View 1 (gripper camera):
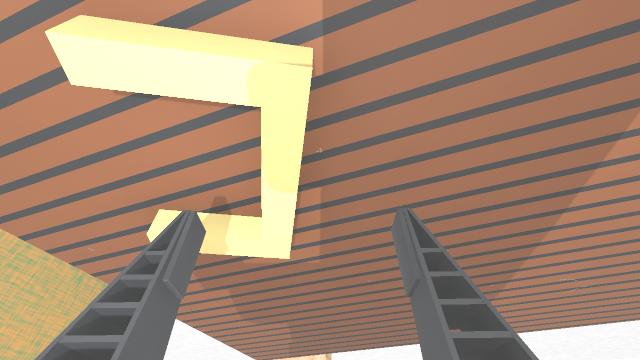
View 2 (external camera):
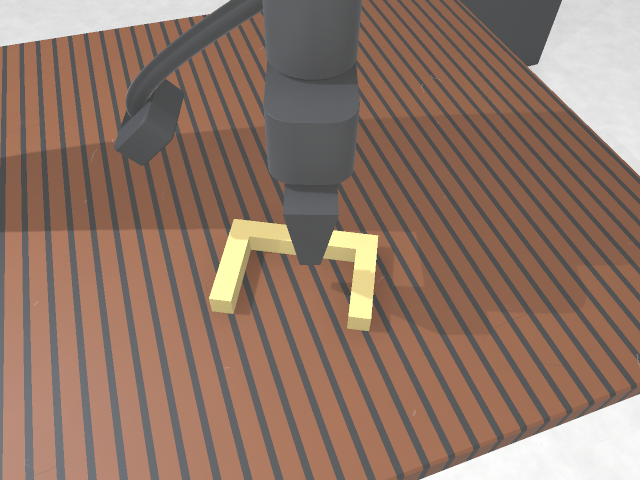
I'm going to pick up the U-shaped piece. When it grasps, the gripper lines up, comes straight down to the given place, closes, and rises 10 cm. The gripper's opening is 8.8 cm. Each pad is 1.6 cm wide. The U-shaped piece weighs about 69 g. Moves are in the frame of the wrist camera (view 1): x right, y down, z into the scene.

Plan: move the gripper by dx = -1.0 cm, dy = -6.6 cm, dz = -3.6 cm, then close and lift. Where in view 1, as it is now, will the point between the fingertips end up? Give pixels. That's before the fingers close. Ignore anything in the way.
(258, 37)

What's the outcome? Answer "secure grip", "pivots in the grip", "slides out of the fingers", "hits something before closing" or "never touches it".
hits something before closing

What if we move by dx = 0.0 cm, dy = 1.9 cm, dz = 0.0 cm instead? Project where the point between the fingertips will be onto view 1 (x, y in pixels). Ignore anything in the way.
(297, 260)

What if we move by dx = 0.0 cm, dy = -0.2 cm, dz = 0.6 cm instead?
(298, 214)
